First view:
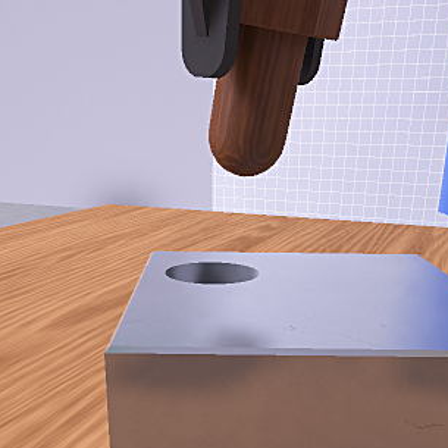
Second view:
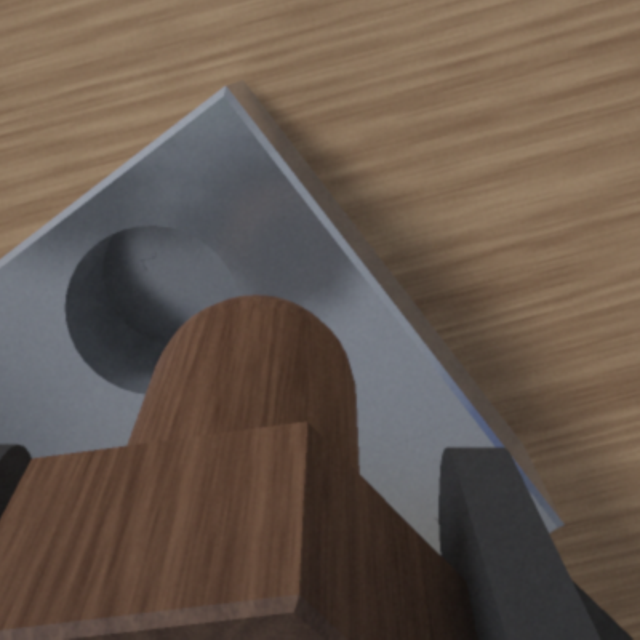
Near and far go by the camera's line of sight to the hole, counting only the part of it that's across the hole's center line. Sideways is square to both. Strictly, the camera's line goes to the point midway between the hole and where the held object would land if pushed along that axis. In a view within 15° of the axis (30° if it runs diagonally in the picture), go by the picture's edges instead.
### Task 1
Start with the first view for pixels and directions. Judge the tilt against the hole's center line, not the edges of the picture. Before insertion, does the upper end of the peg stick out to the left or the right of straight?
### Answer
right
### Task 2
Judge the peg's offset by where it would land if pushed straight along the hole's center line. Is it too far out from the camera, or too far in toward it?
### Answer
Too far out from the camera, 16 mm.
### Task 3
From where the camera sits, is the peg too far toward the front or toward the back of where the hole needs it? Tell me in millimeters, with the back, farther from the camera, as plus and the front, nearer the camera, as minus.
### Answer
+16 mm
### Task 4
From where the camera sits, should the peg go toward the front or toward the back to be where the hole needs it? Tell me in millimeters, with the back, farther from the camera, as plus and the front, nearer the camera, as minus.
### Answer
-16 mm
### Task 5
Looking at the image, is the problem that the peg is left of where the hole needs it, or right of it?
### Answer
It's right of it.
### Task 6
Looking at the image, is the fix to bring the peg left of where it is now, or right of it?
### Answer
The fix is to bring it left.
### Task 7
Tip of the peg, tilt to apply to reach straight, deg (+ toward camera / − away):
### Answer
7.6°
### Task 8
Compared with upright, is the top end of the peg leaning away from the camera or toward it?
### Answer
toward
